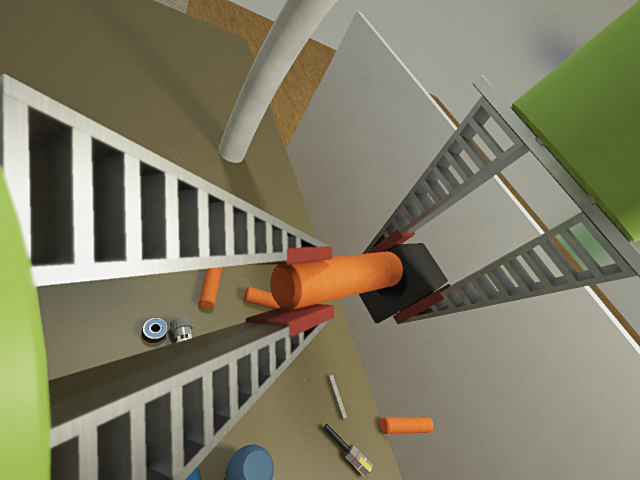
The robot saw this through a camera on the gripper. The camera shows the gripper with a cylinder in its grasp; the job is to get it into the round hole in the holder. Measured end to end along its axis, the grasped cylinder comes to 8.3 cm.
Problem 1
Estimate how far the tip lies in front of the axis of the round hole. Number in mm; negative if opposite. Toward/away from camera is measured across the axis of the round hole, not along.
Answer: +7

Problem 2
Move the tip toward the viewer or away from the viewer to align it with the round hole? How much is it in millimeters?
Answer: Away, 7 mm

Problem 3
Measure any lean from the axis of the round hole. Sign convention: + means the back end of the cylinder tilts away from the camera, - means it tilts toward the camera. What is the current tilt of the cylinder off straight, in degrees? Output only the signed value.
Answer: +15

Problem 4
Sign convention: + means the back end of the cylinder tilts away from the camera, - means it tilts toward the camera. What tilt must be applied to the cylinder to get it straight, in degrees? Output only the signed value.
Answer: -15

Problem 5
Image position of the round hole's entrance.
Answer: [388, 281]

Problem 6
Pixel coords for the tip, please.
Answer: [389, 268]

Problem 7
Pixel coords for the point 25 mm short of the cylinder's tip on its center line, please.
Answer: [364, 272]

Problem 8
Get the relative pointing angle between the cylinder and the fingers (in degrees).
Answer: 15°

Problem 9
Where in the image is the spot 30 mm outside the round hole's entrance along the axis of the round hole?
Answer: [372, 287]

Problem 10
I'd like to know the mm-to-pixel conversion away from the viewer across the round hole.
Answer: 1.5

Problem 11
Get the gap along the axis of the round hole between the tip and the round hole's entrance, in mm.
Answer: 12 mm

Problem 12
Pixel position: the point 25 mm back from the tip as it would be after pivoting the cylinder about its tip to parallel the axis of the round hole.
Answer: [374, 272]

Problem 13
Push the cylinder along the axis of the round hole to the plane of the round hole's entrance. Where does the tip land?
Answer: [395, 267]

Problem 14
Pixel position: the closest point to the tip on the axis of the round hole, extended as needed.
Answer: [382, 284]

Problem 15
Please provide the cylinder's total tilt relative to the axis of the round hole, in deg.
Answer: 15°
